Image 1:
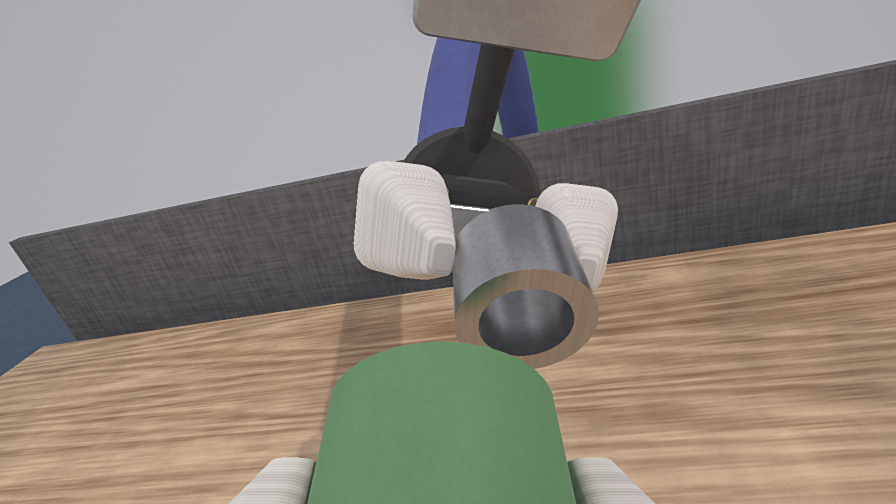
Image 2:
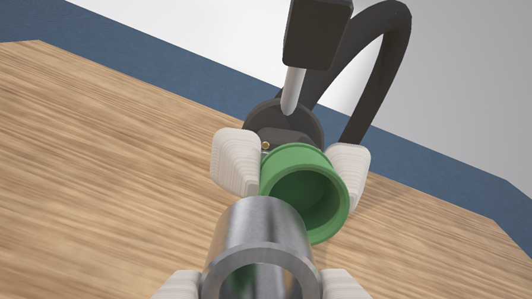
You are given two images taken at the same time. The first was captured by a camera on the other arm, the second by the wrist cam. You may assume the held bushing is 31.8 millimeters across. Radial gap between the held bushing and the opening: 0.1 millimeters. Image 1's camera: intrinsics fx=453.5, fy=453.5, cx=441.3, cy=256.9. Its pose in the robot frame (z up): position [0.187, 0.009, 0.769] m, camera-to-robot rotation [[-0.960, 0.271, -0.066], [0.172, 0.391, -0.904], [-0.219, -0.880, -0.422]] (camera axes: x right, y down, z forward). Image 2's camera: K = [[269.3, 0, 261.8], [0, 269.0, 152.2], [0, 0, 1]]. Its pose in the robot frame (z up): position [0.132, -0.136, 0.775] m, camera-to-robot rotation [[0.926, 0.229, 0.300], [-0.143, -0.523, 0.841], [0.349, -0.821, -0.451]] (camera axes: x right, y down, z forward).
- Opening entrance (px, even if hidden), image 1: [441, 412]
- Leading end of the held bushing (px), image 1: [526, 324]
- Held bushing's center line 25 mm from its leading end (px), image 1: [511, 256]
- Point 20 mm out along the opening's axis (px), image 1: [441, 328]
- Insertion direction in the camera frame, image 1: [0.00, 0.63, -0.77]
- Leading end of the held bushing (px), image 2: [260, 237]
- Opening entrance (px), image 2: [304, 207]
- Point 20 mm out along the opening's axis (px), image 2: [313, 232]
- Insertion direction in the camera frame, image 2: [-0.01, -0.25, 0.97]
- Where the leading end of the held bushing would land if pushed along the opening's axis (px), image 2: [260, 207]
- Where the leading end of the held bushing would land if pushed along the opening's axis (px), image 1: [544, 420]
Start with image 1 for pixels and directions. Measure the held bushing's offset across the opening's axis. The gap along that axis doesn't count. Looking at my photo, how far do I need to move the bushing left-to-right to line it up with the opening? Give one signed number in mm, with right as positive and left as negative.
-18.3 mm
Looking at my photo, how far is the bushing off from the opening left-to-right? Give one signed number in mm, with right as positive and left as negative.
+18.3 mm
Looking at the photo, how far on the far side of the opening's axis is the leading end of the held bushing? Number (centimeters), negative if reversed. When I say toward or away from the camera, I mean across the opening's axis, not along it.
0.49
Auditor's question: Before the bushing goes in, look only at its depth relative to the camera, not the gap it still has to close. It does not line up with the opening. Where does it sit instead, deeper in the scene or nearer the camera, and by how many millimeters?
Deeper in the scene, 4.9 mm
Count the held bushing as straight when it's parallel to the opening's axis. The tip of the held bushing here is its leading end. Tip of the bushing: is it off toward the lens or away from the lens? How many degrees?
Toward the lens, 2°
